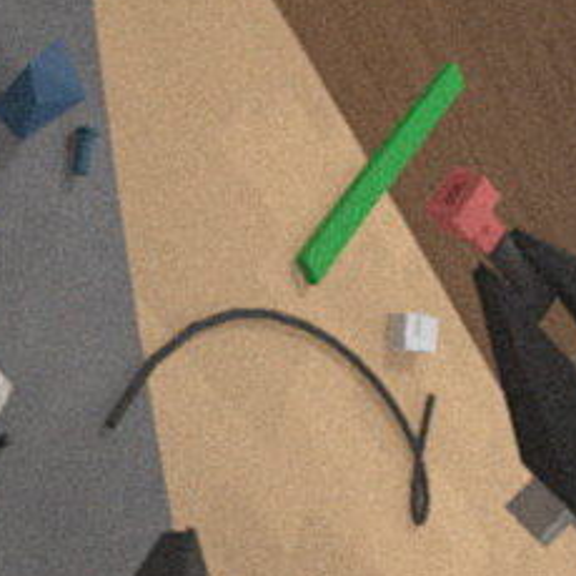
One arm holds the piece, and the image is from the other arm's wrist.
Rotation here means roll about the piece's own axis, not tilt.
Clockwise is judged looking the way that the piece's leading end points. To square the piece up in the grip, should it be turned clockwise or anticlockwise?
anticlockwise
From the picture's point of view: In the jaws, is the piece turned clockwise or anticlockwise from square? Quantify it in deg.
anticlockwise, 12 deg
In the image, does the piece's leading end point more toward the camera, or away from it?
toward
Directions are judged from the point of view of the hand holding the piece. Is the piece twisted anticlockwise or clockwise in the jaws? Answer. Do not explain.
clockwise
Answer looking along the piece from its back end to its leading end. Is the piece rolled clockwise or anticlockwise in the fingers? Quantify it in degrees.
clockwise, 12 deg
